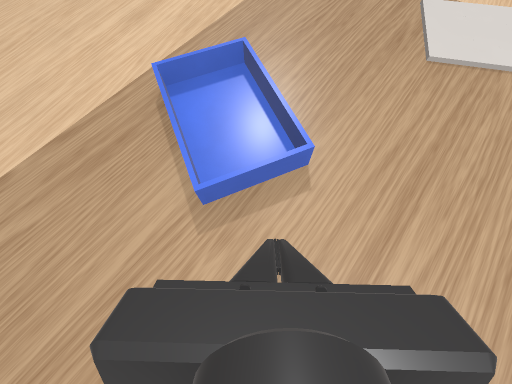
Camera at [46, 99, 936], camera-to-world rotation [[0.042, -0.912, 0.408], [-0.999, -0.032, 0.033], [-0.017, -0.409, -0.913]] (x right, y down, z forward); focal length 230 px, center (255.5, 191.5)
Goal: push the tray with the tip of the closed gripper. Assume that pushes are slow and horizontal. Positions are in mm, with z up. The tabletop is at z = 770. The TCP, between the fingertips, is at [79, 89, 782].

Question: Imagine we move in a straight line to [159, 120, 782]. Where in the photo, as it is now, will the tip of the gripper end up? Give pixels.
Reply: [239, 141]

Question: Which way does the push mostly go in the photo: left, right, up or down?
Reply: up

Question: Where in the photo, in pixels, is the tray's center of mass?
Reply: [227, 115]

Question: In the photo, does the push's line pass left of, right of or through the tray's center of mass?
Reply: Through it

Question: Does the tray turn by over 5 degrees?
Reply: No

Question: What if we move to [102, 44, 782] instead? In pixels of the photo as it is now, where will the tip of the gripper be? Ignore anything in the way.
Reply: [341, 210]

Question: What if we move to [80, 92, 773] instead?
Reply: [271, 242]
